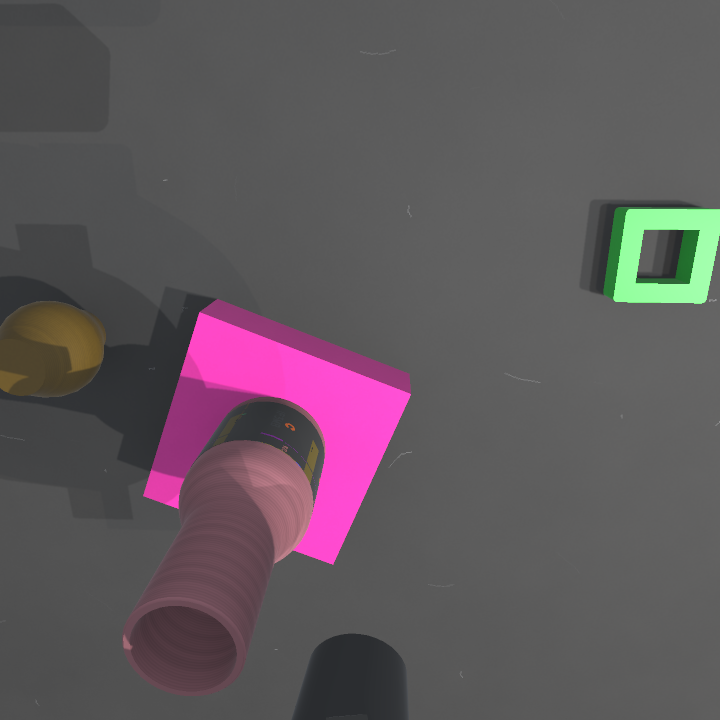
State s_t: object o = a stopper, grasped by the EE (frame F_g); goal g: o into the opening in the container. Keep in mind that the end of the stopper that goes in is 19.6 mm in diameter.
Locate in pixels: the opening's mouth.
(183, 649)
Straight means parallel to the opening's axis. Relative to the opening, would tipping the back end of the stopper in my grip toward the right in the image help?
Yes
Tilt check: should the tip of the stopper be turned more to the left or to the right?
left
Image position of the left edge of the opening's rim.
(129, 637)
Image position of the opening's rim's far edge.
(175, 689)
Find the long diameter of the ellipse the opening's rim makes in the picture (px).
109 px
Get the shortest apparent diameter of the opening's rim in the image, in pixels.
82 px
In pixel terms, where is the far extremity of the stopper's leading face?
(346, 707)
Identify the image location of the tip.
(357, 672)
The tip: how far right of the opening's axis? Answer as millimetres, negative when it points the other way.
31.5
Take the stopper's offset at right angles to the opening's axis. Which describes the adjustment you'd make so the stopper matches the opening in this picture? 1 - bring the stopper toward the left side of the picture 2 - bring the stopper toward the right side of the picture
1
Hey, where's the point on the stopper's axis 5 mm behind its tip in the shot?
(354, 697)
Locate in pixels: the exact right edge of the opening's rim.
(236, 662)
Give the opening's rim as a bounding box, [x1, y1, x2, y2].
[130, 605, 236, 691]
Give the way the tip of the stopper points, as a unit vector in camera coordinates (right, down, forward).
[0.10, -0.32, 0.94]
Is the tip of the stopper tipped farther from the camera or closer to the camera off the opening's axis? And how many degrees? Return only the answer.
Closer, 1.3°
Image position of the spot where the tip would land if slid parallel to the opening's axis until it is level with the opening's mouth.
(358, 661)
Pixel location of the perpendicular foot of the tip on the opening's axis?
(178, 660)
